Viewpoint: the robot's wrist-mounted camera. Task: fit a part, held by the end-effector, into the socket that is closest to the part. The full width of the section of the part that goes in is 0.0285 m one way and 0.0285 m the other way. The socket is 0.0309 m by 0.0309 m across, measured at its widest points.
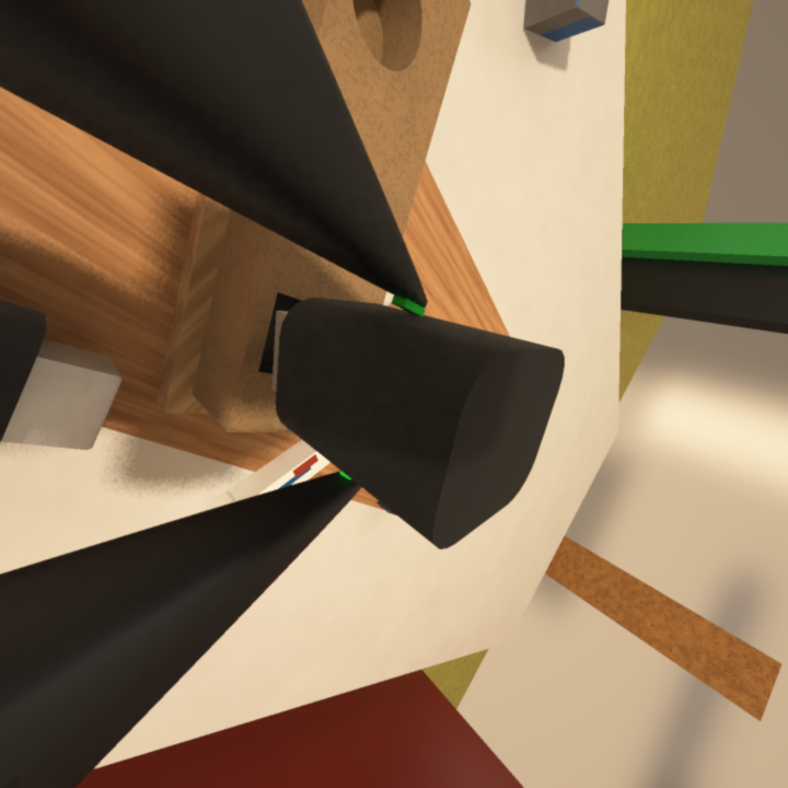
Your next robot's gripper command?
Twist the part 11.5° clockwise, as seen from its rear end. Shift the part 2.4 mm up in the image and 2.6 mm away from the camera. Then push it straight in.

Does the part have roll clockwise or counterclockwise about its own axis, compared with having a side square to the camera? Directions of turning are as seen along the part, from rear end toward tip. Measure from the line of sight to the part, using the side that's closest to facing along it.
counterclockwise

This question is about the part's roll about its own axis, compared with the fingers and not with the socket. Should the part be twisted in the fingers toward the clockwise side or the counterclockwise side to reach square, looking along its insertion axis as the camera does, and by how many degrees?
the clockwise side, 11.5 degrees

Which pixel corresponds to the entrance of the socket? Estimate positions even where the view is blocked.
(303, 341)

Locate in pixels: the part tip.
(307, 349)

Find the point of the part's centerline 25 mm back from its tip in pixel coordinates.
(346, 368)

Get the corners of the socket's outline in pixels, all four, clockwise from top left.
(277, 292), (342, 313), (324, 380), (258, 372)

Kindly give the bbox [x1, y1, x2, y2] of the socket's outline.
[258, 292, 342, 380]

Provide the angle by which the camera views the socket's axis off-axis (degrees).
32.2

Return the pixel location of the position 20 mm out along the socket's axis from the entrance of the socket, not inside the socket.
(330, 353)

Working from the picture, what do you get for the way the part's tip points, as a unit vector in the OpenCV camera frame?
[-0.70, -0.34, 0.63]

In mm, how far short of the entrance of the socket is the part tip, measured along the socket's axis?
9.2 mm

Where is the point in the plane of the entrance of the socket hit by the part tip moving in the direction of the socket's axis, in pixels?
(295, 344)

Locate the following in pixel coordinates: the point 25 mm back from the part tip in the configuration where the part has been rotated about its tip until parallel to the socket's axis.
(345, 367)
